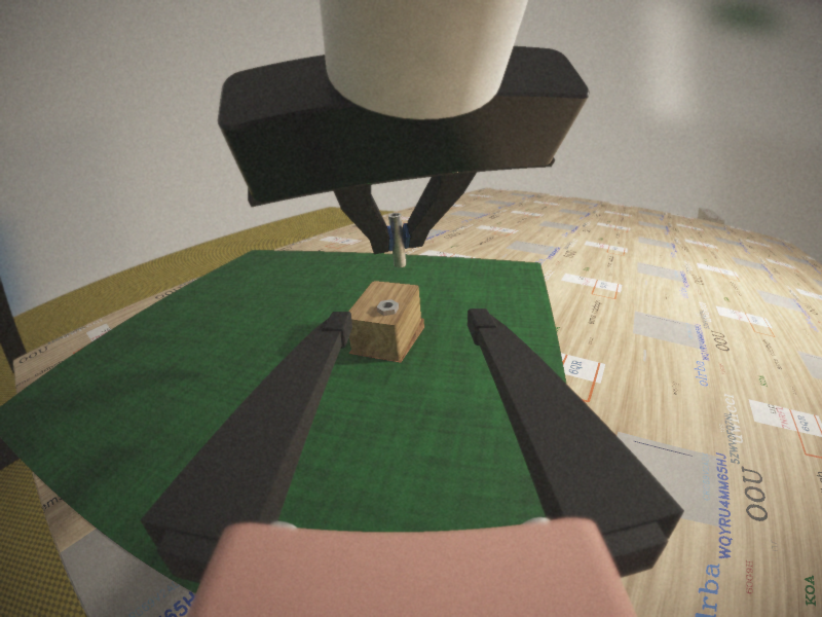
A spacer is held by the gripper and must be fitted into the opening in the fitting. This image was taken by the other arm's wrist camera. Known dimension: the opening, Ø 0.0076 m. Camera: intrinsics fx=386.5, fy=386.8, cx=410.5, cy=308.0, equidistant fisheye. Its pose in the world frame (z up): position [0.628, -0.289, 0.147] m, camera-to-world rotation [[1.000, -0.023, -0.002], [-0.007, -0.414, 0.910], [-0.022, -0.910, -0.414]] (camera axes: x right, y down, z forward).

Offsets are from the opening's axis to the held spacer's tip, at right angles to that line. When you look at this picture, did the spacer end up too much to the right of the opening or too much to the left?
right

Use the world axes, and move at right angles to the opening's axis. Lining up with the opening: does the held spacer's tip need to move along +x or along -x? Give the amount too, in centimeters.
-x, 1.3 cm

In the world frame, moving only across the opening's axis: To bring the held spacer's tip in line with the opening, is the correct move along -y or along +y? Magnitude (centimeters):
+y, 2.1 cm

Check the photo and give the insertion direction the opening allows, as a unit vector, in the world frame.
[0.05, 0.15, -0.99]

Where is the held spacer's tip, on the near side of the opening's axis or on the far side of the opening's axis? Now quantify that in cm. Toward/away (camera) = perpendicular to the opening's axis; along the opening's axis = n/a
Near side, 2.2 cm

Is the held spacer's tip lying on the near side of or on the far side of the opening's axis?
Near side

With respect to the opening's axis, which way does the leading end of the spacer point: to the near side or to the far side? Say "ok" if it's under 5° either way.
ok

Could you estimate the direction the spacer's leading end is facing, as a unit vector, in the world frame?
[0.06, 0.15, -0.99]

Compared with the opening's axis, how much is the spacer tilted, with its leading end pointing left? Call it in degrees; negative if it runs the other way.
0
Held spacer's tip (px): [399, 264]
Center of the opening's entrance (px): [387, 305]
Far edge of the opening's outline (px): [387, 302]
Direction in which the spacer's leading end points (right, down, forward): [0.08, 0.83, 0.55]
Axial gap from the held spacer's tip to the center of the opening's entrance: 4.1 cm
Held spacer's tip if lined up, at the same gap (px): [380, 251]
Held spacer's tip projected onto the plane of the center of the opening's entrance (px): [405, 321]
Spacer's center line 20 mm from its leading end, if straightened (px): [396, 233]
